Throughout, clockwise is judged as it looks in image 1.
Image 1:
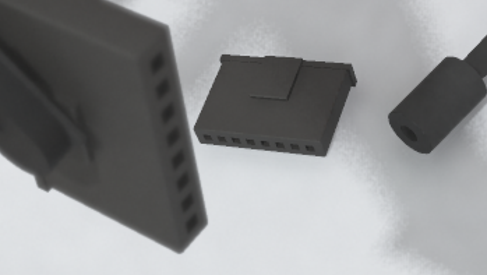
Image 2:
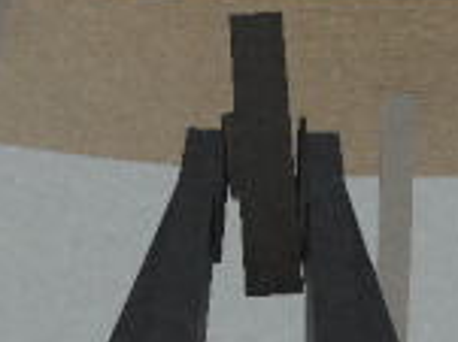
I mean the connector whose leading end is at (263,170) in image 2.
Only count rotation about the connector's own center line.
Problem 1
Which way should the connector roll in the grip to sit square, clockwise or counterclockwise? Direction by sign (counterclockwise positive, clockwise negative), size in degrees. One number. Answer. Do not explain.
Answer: 6
